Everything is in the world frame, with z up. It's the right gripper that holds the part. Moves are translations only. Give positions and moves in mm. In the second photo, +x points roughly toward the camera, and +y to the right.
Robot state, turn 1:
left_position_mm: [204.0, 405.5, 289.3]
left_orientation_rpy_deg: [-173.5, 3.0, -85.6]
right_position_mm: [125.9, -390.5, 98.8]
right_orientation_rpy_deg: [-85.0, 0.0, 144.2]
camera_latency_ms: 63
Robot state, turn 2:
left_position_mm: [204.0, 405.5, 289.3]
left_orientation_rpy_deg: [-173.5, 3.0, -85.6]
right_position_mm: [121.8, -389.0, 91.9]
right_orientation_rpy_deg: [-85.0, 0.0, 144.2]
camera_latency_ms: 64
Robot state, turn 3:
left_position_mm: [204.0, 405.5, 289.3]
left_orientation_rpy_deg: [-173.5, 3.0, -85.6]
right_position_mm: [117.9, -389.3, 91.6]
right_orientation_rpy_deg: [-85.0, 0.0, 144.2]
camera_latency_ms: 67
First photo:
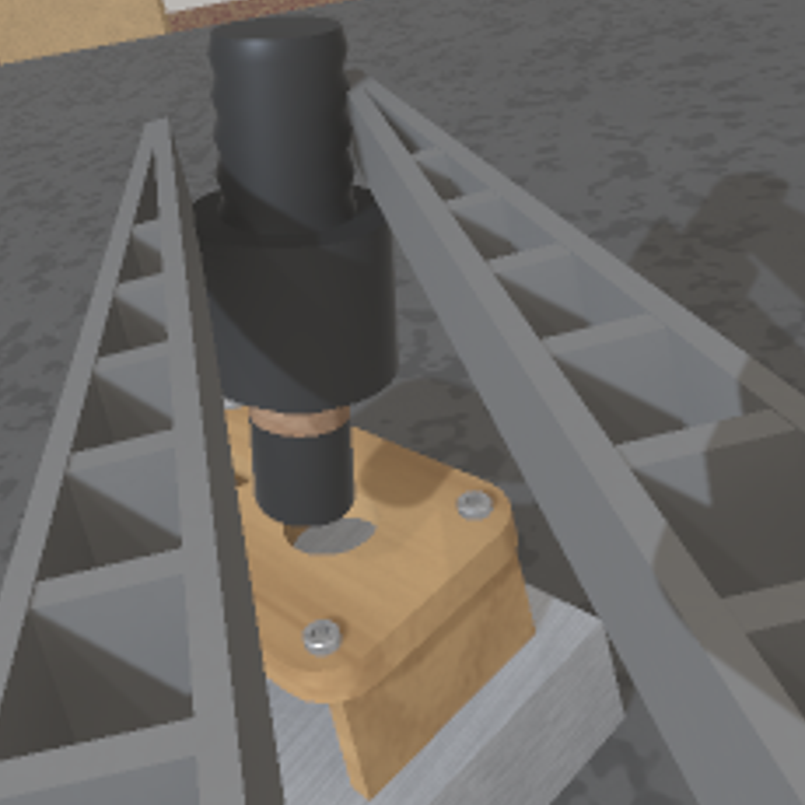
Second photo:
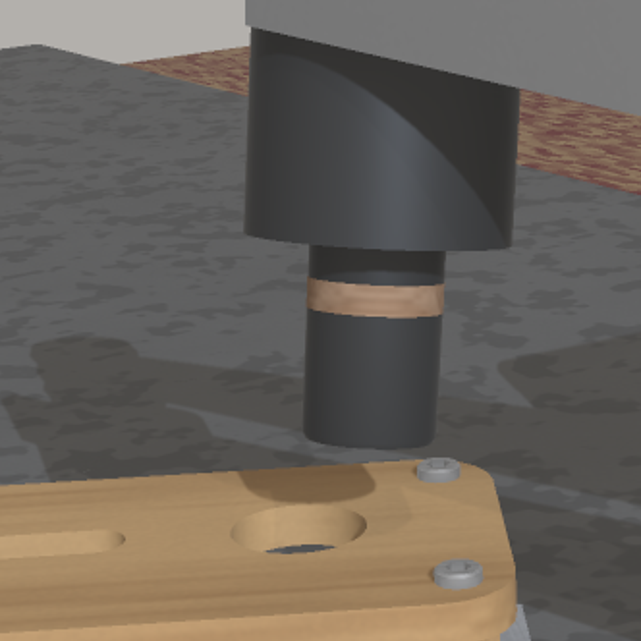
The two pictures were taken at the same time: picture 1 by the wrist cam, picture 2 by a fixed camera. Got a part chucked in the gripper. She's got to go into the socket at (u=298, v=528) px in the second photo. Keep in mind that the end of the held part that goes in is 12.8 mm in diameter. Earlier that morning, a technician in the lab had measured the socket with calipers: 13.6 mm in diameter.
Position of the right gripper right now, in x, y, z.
[117.9, -389.3, 91.6]

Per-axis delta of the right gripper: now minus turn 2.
[-3.9, -0.3, -0.3]

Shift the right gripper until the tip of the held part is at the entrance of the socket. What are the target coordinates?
[109.7, -396.6, 79.9]

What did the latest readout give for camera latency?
67 ms

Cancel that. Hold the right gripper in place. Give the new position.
[117.9, -389.3, 91.6]
